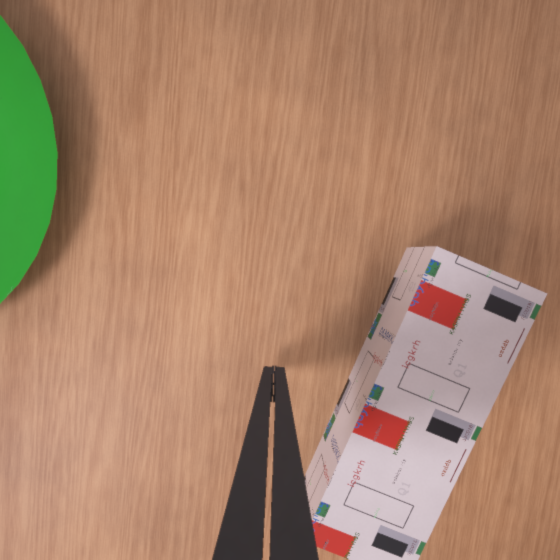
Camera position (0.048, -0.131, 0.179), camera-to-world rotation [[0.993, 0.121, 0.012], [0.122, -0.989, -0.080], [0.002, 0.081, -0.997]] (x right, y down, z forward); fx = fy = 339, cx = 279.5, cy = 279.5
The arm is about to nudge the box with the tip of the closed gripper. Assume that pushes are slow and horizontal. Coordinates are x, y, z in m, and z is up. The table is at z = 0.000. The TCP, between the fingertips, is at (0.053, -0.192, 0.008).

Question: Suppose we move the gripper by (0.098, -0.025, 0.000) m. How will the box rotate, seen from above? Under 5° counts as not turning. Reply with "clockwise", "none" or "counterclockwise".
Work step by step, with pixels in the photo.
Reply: The push goes from (274, 372) to (452, 440).
In the photo, it goes mostly right.
The center of mass is at (407, 404). Projected to the push's height, it's at (400, 396).
The push's line passes below the center of mass.
Pushing right, below the center of mass, turns it counterclockwise.
Answer: counterclockwise

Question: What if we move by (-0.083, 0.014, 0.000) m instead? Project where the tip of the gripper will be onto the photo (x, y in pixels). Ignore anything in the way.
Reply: (116, 326)
